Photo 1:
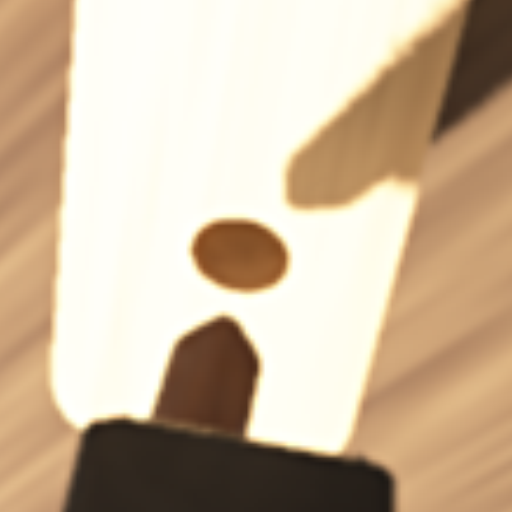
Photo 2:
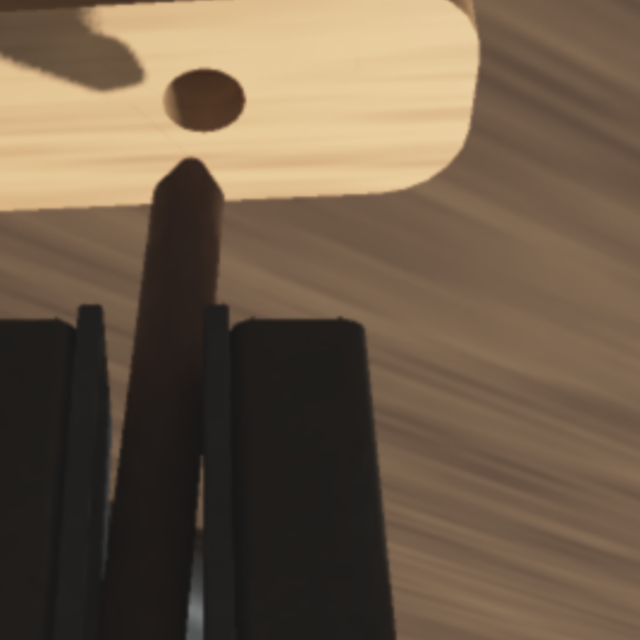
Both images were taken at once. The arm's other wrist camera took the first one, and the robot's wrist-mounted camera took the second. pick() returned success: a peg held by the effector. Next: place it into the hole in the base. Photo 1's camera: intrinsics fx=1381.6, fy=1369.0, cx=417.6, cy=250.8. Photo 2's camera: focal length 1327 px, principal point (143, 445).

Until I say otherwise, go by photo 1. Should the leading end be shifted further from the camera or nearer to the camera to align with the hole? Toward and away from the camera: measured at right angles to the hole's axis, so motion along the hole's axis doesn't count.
Further
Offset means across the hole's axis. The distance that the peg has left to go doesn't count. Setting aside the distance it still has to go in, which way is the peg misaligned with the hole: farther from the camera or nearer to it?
Nearer
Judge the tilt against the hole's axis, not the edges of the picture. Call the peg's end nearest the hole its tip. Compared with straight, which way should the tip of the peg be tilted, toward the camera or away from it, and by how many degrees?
Toward the camera, 4°
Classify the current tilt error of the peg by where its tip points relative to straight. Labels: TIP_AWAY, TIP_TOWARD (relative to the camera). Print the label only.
TIP_AWAY
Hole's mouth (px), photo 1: (240, 256)
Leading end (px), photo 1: (225, 326)
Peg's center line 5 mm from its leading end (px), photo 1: (209, 386)
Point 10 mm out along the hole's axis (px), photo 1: (209, 376)
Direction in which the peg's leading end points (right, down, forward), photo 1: [0.05, -0.58, 0.81]
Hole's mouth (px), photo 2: (204, 101)
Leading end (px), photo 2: (191, 166)
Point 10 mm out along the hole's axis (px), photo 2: (204, 201)
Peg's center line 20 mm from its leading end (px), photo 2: (166, 399)
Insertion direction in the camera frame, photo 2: [0.02, -0.83, 0.55]
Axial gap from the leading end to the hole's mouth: 6.9 mm
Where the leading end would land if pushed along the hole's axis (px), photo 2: (192, 99)
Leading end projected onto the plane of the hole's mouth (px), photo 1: (245, 246)
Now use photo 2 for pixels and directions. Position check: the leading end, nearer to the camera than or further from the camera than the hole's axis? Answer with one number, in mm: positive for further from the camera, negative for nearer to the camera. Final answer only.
-0.1
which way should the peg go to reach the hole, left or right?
right
